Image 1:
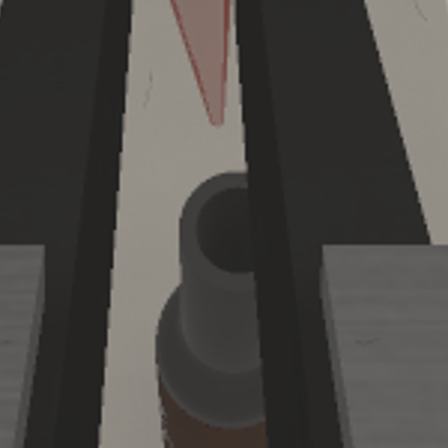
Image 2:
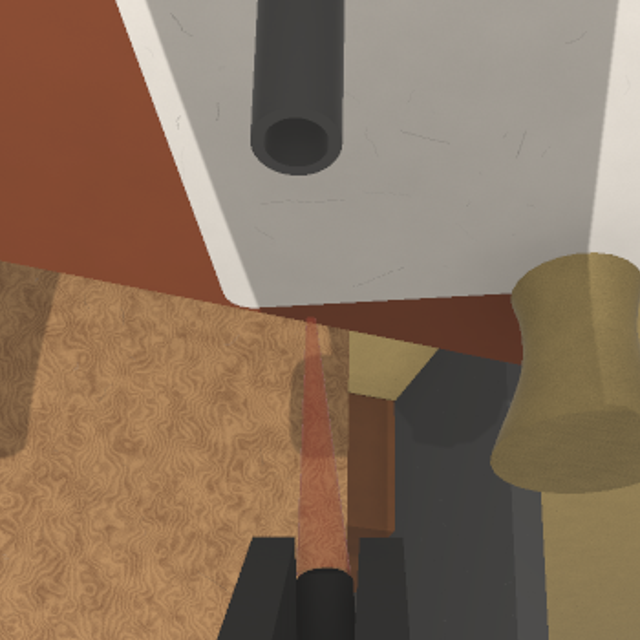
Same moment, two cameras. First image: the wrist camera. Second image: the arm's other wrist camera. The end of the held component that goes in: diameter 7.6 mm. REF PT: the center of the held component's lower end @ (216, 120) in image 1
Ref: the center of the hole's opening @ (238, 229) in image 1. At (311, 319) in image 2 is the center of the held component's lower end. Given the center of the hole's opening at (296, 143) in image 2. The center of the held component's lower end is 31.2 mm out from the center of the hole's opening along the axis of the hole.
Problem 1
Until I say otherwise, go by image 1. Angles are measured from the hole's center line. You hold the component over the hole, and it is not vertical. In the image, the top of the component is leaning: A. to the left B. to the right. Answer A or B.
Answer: A

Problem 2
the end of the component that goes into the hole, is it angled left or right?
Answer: right

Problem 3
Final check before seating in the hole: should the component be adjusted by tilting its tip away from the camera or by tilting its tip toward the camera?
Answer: It should be adjusted by tilting its tip 2° away from the camera.

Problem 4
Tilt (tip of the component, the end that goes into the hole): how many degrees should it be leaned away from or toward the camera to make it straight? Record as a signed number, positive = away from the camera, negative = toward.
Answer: 2°

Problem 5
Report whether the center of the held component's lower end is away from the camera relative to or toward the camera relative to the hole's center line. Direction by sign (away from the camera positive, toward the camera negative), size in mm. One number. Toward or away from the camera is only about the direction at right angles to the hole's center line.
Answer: +2

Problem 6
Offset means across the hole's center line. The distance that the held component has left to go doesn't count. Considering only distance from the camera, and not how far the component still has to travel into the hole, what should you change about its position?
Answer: Move it closer to the camera
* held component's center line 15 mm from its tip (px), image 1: (208, 57)
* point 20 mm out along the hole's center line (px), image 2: (292, 249)
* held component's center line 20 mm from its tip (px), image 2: (317, 442)
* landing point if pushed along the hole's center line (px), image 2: (315, 151)
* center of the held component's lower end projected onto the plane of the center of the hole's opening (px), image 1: (214, 214)
